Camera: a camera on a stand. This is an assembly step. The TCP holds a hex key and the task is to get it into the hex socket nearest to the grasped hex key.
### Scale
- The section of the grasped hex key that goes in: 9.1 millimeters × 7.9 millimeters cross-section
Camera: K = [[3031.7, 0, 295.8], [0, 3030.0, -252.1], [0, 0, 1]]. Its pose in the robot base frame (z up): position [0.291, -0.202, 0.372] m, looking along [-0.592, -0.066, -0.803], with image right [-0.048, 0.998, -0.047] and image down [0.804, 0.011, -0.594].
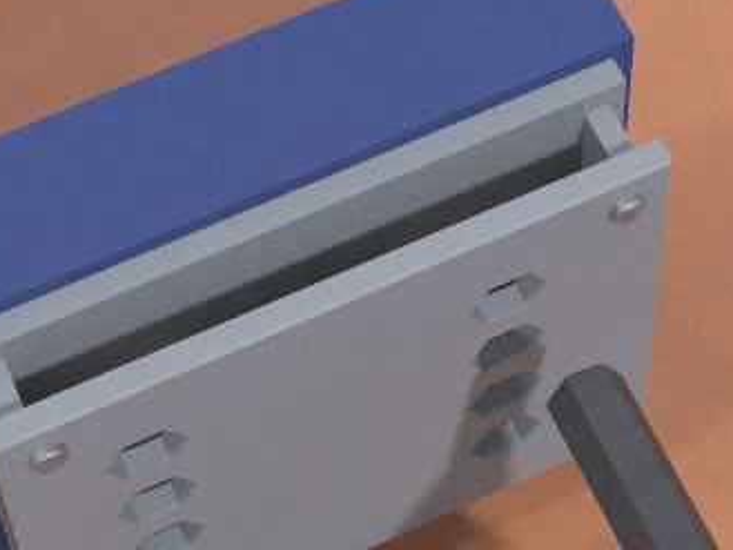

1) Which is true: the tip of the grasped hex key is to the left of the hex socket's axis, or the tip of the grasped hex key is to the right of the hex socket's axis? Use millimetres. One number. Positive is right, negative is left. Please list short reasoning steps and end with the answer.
Tip at (582, 386), hex socket at (508, 299)
Gap along the axis ≈ 12.6 mm
Pushed straight in, it lands at (529, 290)
Its miss has a component of 22.8 px right
Scale that way ≈ 9.08 px/mm
Offset = 22.8 / 9.08 = 2.5 mm
=> +2.5
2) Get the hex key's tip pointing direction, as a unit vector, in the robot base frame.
[-0.90, -0.43, -0.09]
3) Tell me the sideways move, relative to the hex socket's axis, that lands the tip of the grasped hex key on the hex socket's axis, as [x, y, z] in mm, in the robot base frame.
[1.2, -2.3, 0.2]
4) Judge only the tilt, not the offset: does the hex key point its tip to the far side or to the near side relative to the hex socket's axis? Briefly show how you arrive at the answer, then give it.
Tip at (582, 386)
20 mm back along its center line: (666, 541)
If it were straight, that would be at (669, 547)
The difference has a component of 6.0 px to the near side
At about 3.07 px/mm, that's 6.0 / 3.07 = 2.0 mm
Its tail end leans asin(2.0 / 20) = 6° that way, so its tip points to the far side
=> Far side
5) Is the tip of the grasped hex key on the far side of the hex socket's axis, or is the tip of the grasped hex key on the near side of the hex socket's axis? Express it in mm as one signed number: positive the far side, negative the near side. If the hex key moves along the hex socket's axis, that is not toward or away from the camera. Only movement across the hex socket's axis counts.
+0.8
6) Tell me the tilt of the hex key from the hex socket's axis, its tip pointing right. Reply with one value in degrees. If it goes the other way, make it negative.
0
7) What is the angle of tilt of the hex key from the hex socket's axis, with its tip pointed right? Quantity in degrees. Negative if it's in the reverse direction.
0
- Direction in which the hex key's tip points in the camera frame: [-0.38, -0.67, 0.64]
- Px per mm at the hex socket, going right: 9.1
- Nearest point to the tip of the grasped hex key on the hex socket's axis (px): (560, 395)
